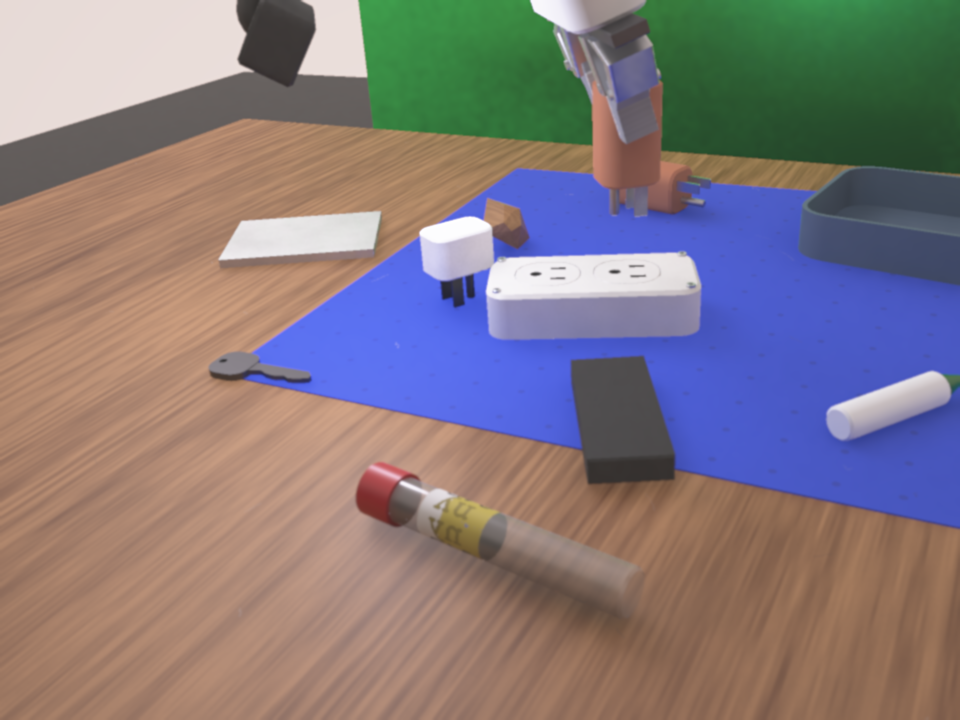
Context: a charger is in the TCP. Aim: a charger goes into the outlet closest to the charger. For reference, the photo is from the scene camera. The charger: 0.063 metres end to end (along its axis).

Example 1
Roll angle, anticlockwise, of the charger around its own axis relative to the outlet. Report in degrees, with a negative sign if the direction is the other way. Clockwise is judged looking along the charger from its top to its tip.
+14
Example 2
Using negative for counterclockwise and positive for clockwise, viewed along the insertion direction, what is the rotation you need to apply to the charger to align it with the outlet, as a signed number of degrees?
+14°
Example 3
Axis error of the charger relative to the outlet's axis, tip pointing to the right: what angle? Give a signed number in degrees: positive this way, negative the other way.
0
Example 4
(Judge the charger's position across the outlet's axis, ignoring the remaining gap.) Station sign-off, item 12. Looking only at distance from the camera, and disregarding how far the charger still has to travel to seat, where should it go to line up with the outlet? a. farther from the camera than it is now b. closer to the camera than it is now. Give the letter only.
b
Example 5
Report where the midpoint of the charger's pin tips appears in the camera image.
(626, 212)
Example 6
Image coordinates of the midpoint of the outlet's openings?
(626, 271)
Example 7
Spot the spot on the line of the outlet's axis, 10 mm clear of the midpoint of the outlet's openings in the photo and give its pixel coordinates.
(626, 252)
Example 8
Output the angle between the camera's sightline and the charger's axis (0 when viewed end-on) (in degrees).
71 deg
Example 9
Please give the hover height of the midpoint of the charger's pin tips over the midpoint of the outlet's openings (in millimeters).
29 mm
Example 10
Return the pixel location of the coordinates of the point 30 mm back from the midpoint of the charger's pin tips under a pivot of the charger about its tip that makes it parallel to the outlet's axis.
(626, 151)
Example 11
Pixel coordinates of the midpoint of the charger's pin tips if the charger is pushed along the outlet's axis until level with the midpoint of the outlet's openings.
(625, 267)
